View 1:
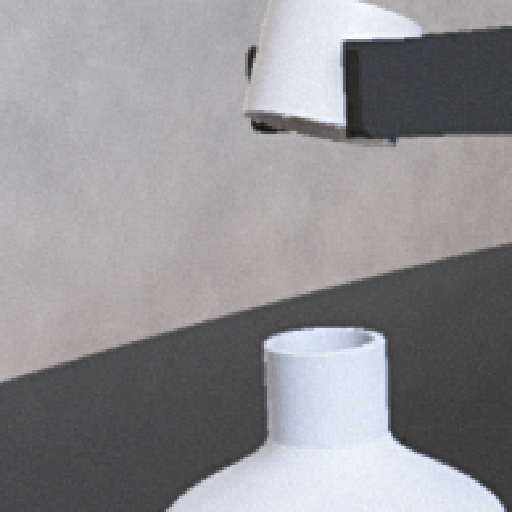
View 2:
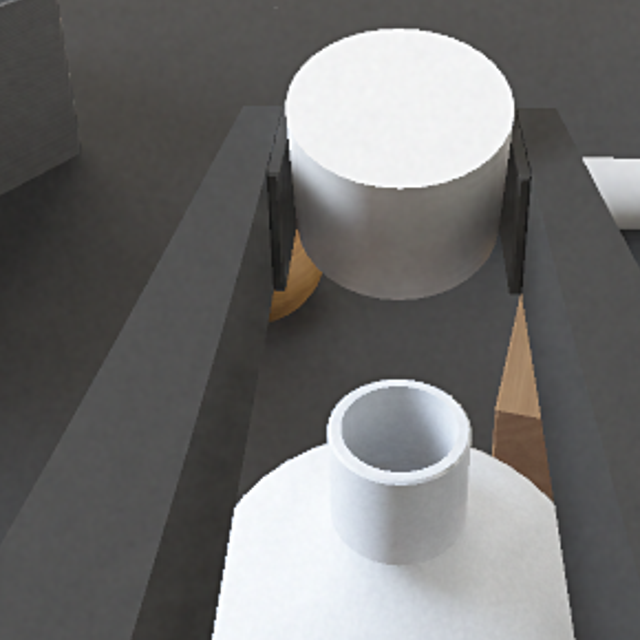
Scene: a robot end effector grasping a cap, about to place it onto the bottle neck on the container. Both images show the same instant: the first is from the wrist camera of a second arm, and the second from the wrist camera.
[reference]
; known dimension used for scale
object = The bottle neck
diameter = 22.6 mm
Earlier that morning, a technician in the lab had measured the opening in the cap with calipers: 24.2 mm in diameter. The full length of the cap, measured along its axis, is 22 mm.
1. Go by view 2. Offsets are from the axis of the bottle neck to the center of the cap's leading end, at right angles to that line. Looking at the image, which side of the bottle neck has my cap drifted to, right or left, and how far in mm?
Left, 0.6 mm

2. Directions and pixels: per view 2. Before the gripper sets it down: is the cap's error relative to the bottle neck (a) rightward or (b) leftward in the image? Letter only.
b

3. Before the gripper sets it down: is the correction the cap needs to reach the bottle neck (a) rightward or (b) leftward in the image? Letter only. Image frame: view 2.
a

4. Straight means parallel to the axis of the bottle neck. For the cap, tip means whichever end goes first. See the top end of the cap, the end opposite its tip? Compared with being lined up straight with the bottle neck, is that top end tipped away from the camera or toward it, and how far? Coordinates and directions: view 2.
Toward the camera, 18 degrees.

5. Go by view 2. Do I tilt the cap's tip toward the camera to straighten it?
Yes.
